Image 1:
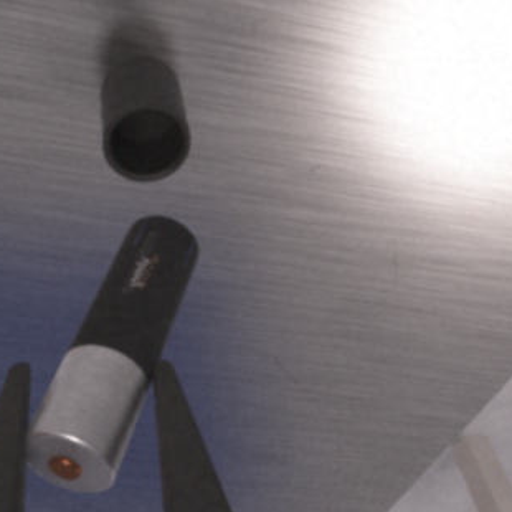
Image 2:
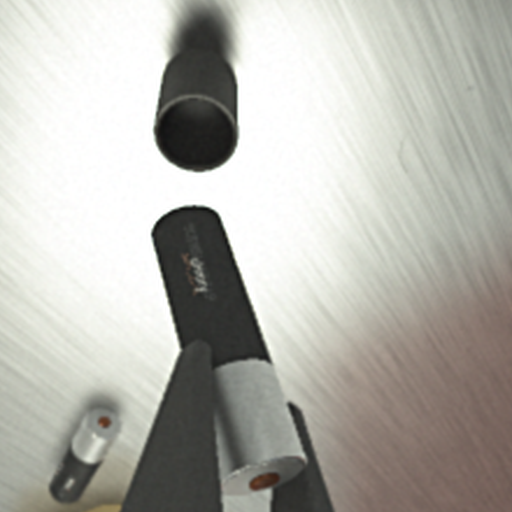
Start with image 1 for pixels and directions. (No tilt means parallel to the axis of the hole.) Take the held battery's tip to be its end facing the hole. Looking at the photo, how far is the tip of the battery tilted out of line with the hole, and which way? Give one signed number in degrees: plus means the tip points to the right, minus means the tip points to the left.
20°

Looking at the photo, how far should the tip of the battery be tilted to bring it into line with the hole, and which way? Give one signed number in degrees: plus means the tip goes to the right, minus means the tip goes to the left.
-20°

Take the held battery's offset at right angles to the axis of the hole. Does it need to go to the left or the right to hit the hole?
left

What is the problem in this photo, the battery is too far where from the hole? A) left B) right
B
